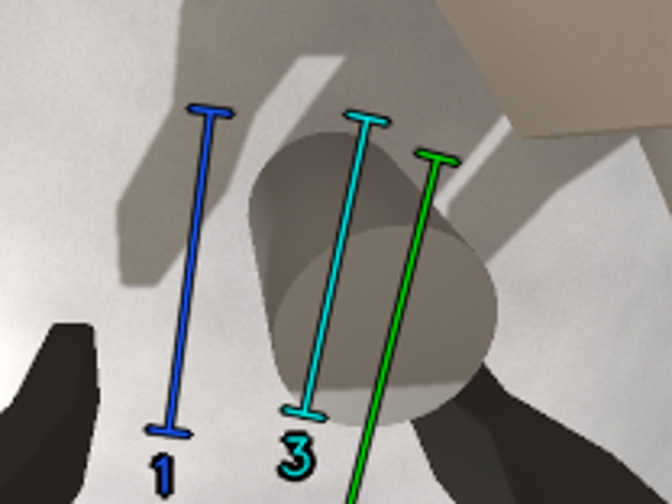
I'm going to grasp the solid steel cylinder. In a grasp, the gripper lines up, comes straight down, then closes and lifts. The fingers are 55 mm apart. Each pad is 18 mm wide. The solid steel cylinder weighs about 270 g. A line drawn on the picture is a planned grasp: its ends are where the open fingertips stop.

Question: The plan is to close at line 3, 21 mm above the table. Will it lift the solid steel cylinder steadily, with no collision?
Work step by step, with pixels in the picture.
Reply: Open fingertips: (304, 413) and (367, 118)
Way in: clear.
The fingers overlap it by 25 mm from their tips.
Width at the pads: 31 mm
Once gripped, the pads press on it head-on.
Weight: about 270 g
Center of mass: (353, 261), 2 mm horizontally from the middle of where it's gripped
The pads can hold that.
Answer: Yes.
